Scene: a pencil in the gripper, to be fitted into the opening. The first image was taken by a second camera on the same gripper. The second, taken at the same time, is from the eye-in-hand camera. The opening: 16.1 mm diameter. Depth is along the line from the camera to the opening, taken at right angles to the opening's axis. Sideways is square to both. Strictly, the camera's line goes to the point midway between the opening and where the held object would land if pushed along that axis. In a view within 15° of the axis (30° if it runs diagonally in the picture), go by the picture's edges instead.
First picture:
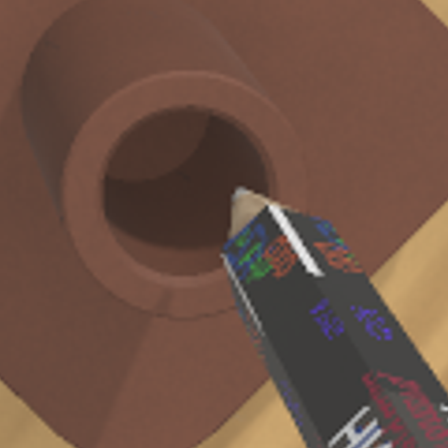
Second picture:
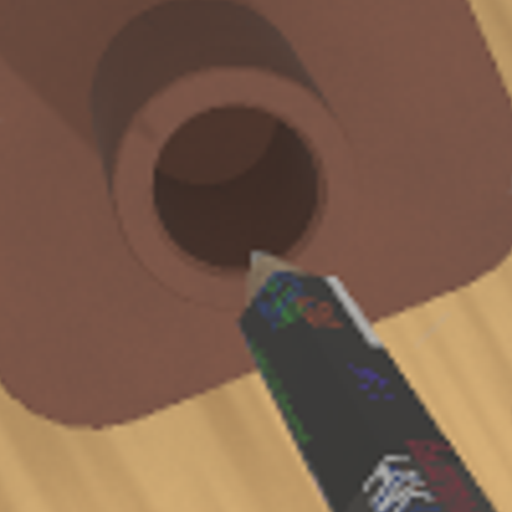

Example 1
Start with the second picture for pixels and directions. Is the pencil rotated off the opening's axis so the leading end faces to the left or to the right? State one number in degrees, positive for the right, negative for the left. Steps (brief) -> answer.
Leading end at (257, 256)
50 mm back along its center line: (392, 484)
If it were straight, that would be at (359, 500)
The difference has a component of 36.2 px to the right
At about 14.1 px/mm, that's 36.2 / 14.1 = 2.6 mm
Its back end leans asin(2.6 / 50) = 3° that way, so its leading end points to the left
=> -3
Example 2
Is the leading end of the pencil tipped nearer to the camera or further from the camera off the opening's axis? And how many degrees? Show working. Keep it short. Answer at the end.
If it were straight, the pencil would be seen about 21° from end-on
It's seen about 21° from end-on
Its back end leans 21 - 21 = 0°
=> 0°
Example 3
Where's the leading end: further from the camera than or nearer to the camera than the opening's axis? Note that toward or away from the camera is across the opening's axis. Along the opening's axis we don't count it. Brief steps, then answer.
The second picture: leading end at (257, 256), opening at (236, 189)
The first picture: leading end at (240, 194), opening at (187, 196)
Let g be the gap along the axis, d the offset away from the second picture's camera, and s the offset to the right in the second picture
s ≈ -0.7 mm
In the second picture it looks 6.2 mm out along the axis: 0.33 g + 0.95 d = 6.2
In the first picture it looks 2.1 mm out along the axis: 0.39 g - 0.23 d - 0.89 s = 2.1
Solving: g = 6.3 mm, d = 4.3 mm
=> Further
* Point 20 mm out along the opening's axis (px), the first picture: (234, 279)
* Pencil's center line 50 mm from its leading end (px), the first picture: (377, 423)
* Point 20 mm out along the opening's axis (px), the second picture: (267, 261)
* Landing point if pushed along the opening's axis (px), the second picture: (247, 233)
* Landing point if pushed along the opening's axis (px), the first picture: (224, 169)
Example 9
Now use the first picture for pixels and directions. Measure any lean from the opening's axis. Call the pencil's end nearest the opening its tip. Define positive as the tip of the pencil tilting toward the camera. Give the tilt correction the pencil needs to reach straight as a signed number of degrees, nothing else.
3
